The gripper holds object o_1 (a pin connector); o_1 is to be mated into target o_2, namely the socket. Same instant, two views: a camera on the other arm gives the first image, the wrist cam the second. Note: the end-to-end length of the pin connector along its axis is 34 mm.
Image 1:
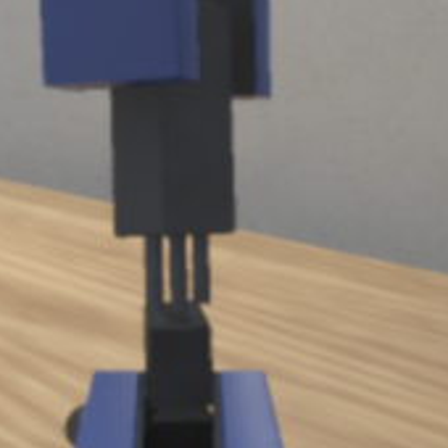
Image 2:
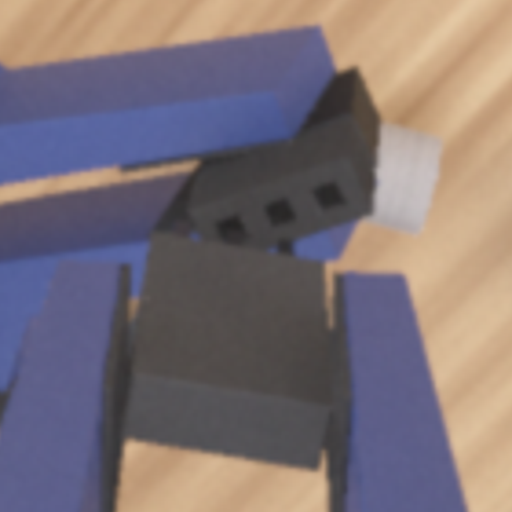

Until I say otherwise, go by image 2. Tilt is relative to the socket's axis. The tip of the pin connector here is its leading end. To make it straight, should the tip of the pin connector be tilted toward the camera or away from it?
The tip should be tilted 3° toward the camera.

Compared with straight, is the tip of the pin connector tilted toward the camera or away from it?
The tip is tilted 3° away from the camera.

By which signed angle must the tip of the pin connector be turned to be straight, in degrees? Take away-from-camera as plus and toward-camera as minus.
-3°

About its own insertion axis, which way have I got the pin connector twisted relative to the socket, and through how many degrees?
Clockwise, through 34 degrees.

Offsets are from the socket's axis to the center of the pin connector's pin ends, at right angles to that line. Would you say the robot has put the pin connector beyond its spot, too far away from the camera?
Yes

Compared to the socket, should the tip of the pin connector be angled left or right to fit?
Right.

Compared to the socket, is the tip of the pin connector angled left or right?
Left.

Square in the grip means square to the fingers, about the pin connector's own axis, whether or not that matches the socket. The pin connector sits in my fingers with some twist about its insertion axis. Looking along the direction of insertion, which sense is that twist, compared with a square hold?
Clockwise

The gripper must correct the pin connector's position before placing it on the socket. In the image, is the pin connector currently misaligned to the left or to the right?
To the left
